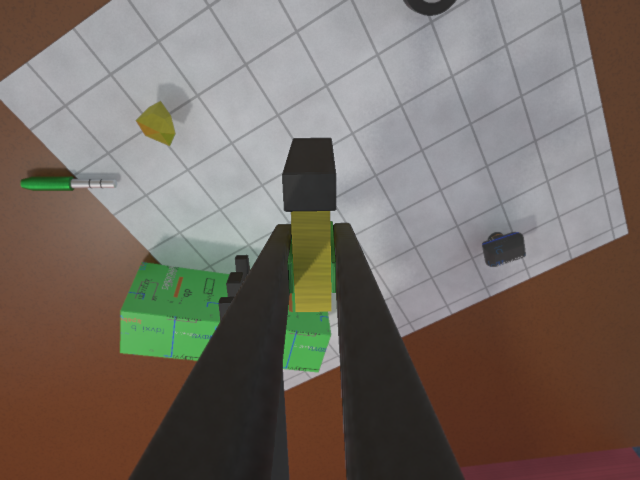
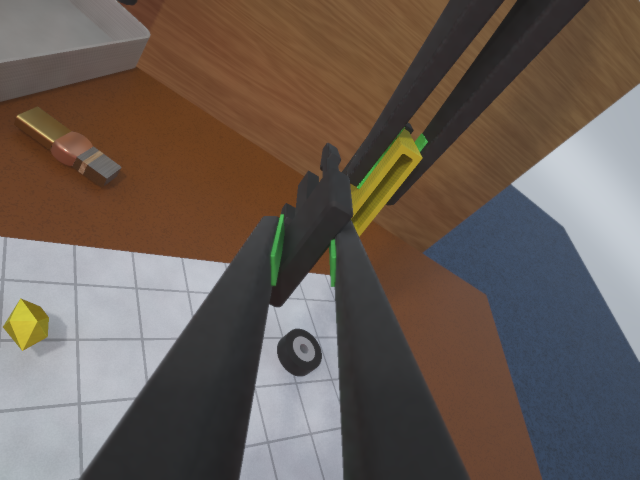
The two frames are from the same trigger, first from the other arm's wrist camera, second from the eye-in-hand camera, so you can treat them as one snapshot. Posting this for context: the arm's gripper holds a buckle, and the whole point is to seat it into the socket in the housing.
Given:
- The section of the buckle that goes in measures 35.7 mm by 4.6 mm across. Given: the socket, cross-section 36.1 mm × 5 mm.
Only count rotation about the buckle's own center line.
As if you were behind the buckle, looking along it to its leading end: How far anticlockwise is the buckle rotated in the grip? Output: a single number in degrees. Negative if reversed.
-31.5
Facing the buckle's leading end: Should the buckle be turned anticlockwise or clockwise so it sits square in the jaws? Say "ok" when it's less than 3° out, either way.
Clockwise
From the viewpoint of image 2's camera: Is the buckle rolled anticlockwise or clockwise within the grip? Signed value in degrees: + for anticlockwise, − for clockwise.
-31.5
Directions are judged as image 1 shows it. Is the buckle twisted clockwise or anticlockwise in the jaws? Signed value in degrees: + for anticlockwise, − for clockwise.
31.5
